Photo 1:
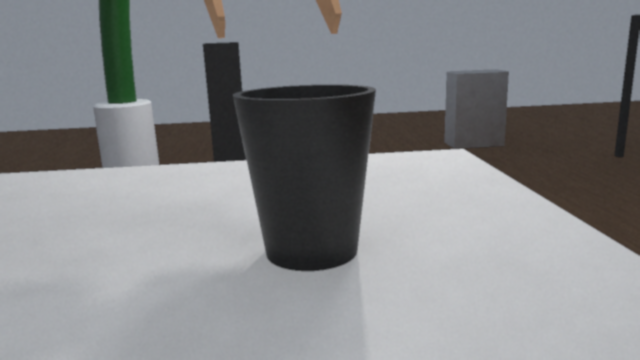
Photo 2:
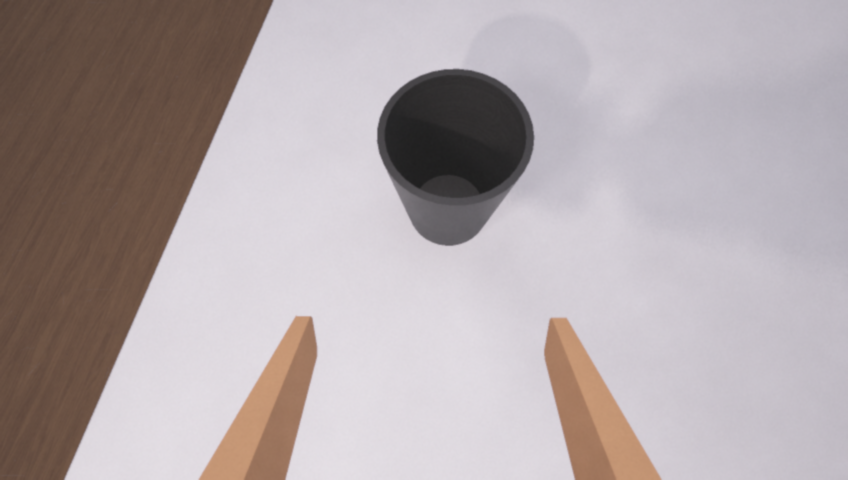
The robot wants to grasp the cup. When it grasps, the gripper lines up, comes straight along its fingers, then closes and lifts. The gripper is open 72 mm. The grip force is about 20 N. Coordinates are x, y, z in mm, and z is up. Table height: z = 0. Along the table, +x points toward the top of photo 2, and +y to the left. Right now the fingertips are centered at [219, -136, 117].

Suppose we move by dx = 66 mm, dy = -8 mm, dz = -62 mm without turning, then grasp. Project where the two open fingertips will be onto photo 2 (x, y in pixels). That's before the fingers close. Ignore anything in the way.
[372, 212] and [520, 213]

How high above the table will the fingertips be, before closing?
55 mm

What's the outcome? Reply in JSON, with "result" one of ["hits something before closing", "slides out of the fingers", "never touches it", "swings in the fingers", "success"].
{"result": "slides out of the fingers"}

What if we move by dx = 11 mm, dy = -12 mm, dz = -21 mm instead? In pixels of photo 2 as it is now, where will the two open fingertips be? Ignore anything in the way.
[364, 310] and [563, 311]

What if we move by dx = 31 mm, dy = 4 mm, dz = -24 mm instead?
[326, 259] and [514, 260]
